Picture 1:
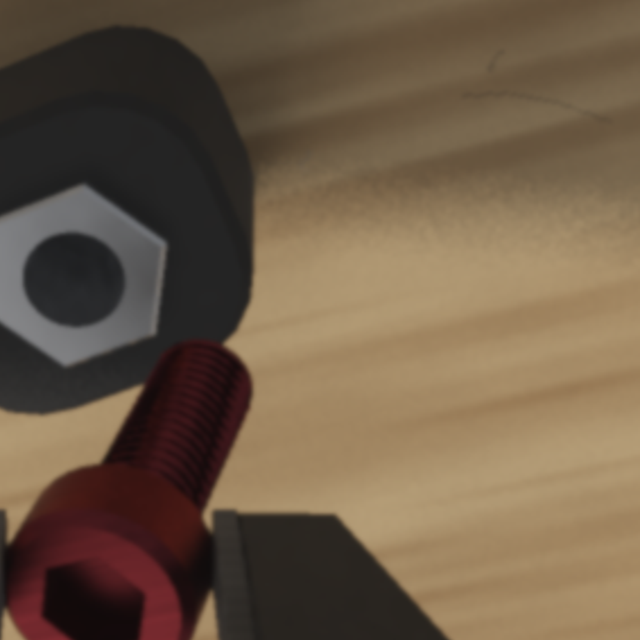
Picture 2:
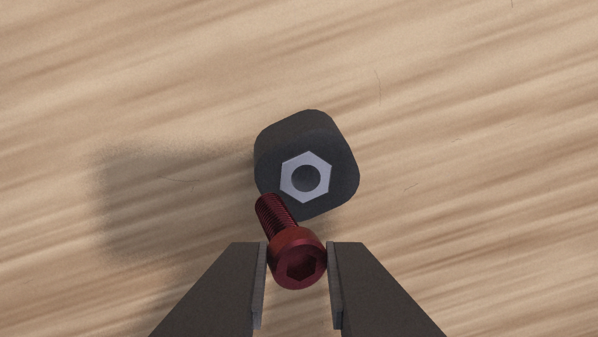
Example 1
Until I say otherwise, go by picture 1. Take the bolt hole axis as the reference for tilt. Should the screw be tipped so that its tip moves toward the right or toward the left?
Its tip should move toward the left.

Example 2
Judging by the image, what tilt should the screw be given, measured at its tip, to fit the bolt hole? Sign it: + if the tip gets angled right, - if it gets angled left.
-11°

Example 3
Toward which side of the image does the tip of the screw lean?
Right

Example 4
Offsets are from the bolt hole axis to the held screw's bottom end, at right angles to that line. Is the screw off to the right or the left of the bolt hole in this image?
The right

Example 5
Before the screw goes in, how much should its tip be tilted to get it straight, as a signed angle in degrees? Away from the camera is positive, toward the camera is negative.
+2°
